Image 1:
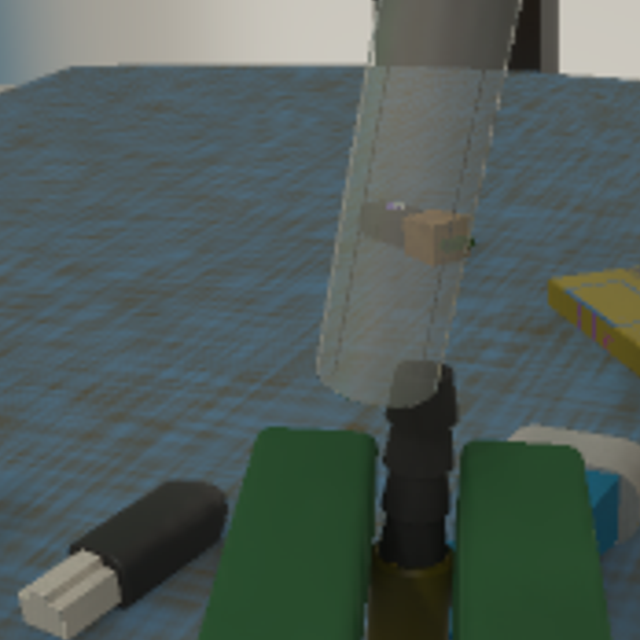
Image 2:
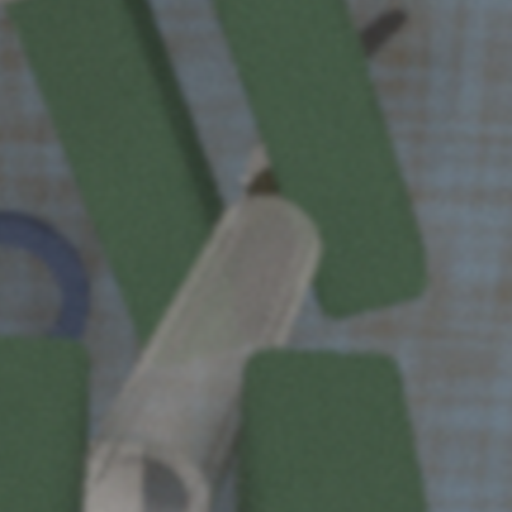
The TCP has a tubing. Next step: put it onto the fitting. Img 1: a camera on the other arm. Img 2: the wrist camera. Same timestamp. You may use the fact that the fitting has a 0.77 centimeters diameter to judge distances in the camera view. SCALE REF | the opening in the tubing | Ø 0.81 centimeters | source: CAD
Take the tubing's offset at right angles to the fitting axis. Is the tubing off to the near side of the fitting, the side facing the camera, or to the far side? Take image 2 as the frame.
near

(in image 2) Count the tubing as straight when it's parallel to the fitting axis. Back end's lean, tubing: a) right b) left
b

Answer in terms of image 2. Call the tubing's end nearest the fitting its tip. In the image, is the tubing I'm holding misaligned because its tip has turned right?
Yes

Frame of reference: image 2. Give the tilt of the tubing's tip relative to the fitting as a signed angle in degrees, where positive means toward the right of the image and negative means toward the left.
+8°
